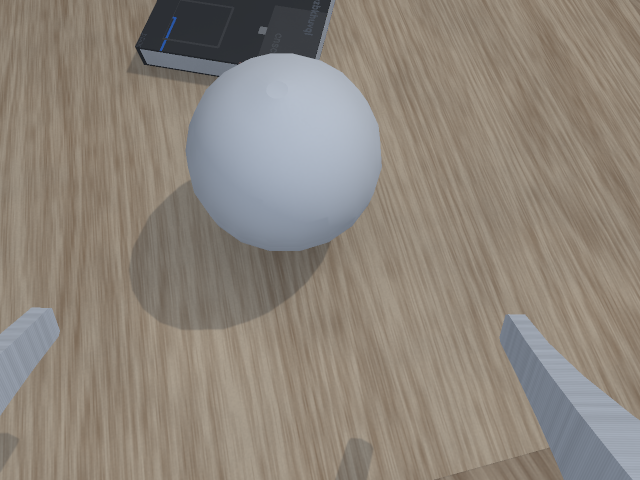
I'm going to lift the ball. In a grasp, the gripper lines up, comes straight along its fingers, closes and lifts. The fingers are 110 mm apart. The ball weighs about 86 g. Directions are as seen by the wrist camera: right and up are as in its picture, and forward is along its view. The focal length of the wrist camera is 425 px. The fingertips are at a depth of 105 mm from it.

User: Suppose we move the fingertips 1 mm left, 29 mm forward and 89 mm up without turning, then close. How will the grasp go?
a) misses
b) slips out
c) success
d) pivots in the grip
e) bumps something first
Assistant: a

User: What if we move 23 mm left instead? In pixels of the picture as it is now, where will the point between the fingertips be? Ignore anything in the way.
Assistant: (185, 322)

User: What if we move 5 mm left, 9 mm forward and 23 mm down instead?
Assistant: (265, 402)

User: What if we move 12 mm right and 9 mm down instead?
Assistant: (328, 359)

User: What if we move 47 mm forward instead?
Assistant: (291, 297)
